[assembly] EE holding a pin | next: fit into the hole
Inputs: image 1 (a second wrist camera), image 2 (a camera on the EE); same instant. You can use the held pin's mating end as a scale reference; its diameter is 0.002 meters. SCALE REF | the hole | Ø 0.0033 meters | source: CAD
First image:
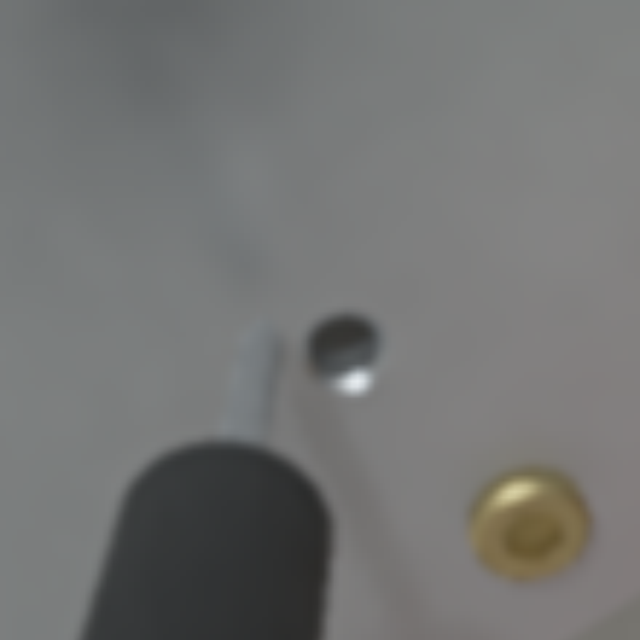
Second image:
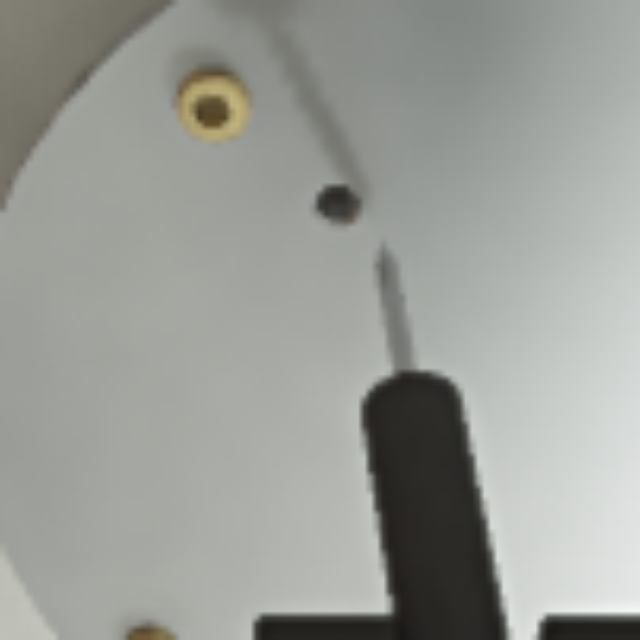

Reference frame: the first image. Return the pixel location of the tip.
(267, 320)

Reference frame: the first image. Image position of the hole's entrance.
(345, 351)

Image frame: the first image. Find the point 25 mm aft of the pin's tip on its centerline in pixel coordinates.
(210, 605)

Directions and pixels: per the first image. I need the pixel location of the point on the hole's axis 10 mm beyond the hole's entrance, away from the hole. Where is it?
(367, 468)

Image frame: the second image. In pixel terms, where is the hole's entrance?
(336, 206)

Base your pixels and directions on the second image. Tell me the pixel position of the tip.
(382, 242)

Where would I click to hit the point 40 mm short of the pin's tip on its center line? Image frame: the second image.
(447, 607)

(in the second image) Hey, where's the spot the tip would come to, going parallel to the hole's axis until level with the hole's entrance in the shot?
(382, 232)

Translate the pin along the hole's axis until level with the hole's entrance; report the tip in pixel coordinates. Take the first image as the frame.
(265, 304)

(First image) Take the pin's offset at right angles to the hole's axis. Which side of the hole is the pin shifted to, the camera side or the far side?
The camera side, 3.1 mm.

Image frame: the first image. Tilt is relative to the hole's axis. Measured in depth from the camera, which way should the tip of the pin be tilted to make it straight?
Toward the camera

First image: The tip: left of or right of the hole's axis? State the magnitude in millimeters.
left, 3.2 mm

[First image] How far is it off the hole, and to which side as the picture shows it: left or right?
3.2 mm to the left

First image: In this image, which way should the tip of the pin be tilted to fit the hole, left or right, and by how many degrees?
Left, 7 degrees

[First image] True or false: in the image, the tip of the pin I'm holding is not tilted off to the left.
True

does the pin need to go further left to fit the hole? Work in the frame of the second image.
yes

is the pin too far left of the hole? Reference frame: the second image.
no
